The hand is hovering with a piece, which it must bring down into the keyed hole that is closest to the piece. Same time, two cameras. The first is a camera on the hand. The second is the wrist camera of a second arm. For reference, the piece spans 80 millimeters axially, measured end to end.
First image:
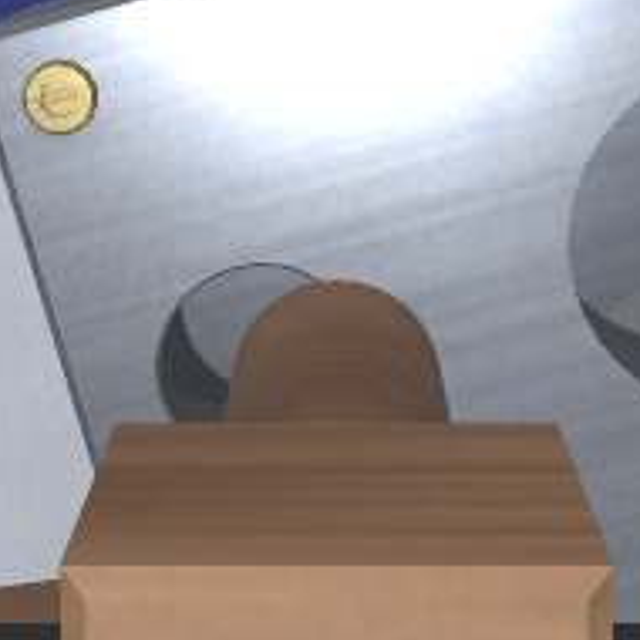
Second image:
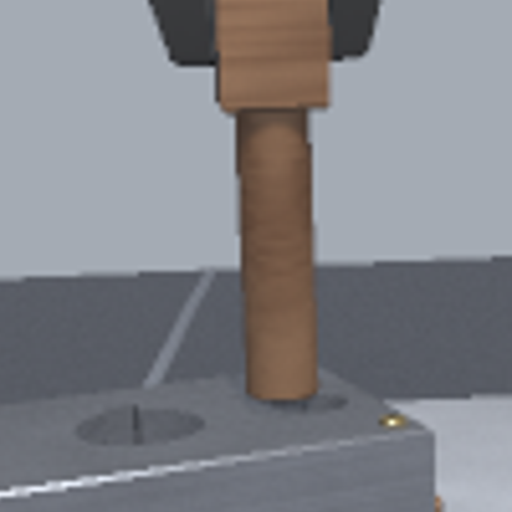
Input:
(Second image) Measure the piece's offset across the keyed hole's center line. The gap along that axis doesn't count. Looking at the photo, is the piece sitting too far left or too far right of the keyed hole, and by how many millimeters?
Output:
Too far left, 5.1 mm
